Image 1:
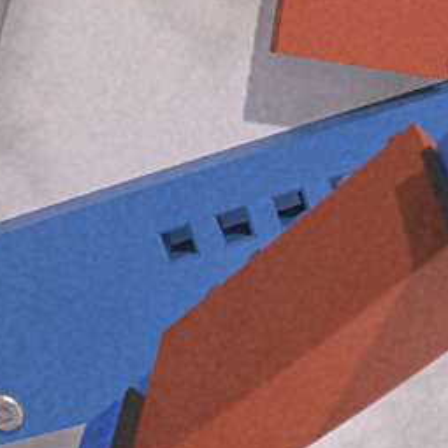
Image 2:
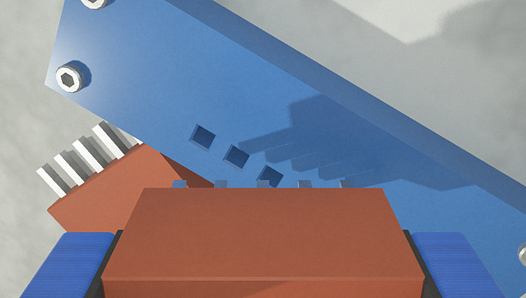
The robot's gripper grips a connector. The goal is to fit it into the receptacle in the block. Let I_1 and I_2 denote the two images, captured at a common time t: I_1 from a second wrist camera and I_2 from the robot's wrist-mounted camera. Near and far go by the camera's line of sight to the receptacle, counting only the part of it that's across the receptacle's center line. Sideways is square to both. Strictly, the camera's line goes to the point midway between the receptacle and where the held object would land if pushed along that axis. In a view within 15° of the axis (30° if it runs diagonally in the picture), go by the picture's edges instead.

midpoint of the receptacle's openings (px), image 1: (291, 208)
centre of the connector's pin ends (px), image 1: (304, 221)
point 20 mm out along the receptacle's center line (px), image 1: (310, 248)
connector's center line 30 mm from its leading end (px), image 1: (306, 373)
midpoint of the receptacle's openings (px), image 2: (270, 178)
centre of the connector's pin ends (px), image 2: (262, 185)
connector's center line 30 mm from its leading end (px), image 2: (262, 286)
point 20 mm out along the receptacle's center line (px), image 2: (241, 240)
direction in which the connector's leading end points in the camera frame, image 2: [0.00, -0.39, 0.92]
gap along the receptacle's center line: 4.8 mm
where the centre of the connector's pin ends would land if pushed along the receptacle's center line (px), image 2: (269, 172)
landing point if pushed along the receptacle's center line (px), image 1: (299, 213)
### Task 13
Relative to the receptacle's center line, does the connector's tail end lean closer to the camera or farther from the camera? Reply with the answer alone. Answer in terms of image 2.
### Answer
closer
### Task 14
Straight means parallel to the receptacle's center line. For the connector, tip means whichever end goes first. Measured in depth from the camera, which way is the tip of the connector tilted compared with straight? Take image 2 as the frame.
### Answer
Away from the camera
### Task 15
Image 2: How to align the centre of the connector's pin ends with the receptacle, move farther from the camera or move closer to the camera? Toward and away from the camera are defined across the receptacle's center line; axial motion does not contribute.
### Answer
farther
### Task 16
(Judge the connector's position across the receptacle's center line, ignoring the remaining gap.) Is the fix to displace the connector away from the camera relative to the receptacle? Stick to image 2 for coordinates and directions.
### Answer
Yes
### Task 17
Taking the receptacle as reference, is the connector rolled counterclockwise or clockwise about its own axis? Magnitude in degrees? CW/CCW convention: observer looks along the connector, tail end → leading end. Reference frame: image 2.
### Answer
counterclockwise, 28 degrees
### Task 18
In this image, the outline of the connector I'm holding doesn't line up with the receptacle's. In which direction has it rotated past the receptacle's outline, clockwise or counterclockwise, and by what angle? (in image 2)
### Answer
Counterclockwise, 28°.
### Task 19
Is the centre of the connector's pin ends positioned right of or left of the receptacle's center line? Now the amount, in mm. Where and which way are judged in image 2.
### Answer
left, 0.8 mm
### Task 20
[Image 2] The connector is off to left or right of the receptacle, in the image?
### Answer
Left
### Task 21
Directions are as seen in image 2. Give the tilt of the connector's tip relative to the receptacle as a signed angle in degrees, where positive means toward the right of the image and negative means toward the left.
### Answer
-12°
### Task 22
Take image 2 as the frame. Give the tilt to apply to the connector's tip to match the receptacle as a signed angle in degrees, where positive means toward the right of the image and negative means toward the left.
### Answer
+12°
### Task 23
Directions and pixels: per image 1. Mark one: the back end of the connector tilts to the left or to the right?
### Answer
left
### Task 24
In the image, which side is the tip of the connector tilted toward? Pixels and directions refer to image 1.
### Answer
Right
